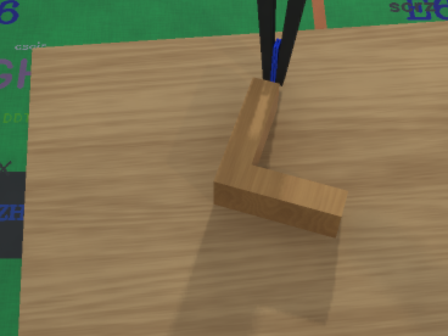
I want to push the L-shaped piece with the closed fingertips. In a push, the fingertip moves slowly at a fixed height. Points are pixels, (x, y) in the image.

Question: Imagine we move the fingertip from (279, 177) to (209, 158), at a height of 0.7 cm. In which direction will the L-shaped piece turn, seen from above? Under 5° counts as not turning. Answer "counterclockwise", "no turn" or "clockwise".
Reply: no turn

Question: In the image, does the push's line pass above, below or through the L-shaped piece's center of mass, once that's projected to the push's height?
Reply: Through it

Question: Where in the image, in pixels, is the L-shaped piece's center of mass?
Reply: (266, 167)

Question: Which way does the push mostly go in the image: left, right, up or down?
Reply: left
